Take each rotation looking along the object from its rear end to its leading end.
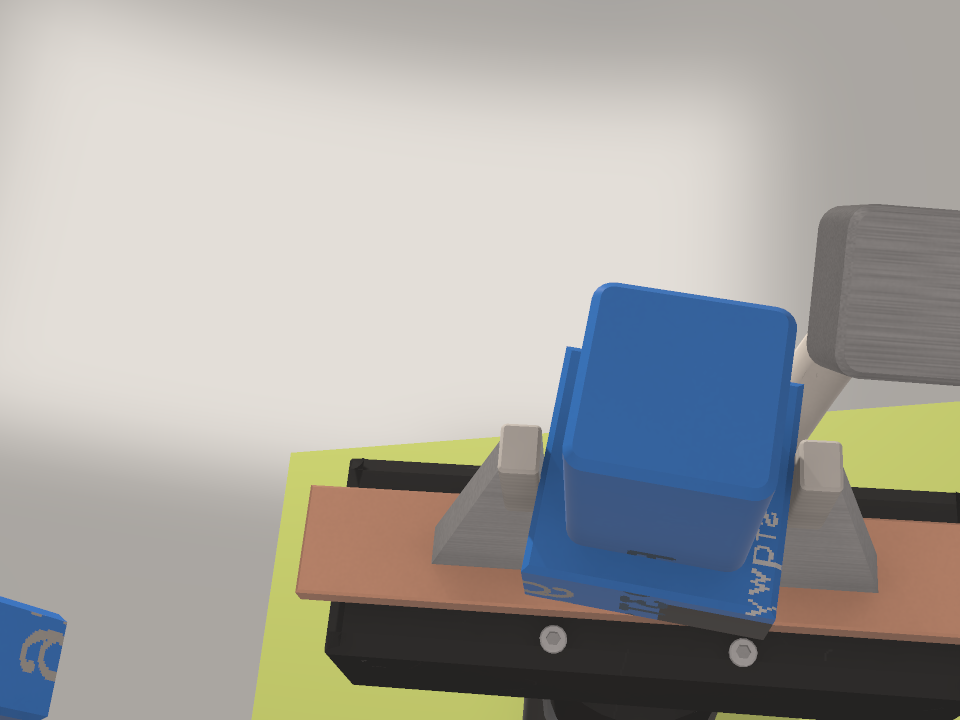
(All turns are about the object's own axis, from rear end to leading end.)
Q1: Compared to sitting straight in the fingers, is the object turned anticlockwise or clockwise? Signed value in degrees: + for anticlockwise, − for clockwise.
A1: 7.1

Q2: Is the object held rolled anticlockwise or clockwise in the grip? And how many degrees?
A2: Anticlockwise, 7.1°
